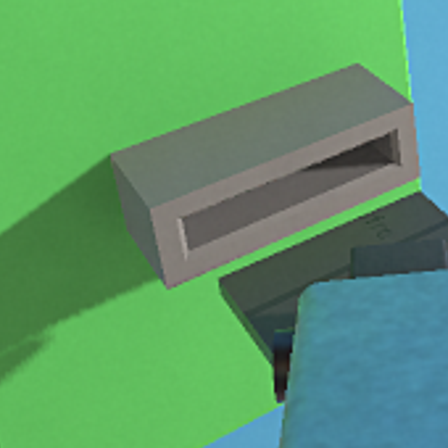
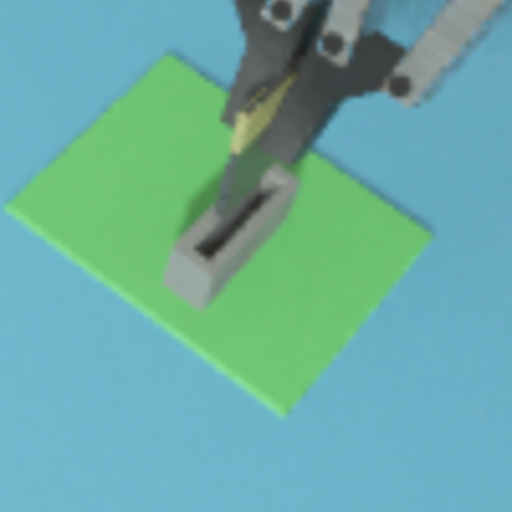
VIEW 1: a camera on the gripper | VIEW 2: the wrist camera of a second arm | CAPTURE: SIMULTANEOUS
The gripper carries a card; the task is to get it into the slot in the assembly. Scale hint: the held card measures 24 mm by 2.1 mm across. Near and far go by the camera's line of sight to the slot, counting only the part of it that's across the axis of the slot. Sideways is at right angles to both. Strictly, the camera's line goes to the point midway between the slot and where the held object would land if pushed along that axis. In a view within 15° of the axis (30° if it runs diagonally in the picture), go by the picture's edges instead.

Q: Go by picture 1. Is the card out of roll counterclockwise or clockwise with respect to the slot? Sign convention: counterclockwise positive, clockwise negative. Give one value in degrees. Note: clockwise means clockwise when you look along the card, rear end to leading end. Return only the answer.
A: -1
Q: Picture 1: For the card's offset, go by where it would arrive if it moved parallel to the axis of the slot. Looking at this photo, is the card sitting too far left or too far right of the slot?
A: It's sitting too far left.
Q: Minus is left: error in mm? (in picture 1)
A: -1.4 mm
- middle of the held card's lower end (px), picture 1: x=324, y=238
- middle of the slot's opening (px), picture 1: x=296, y=191
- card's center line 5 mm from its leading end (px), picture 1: x=346, y=263
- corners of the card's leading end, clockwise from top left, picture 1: x=217, y=277, x=418, y=189, x=419, y=204, x=219, y=293
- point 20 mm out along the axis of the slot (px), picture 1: x=384, y=280
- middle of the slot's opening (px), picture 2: x=238, y=213
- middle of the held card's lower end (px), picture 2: x=252, y=181
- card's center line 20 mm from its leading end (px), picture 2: x=269, y=120
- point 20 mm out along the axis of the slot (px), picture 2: x=258, y=156
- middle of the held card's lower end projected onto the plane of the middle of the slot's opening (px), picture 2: x=242, y=209
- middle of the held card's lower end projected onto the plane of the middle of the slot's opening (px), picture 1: x=284, y=197
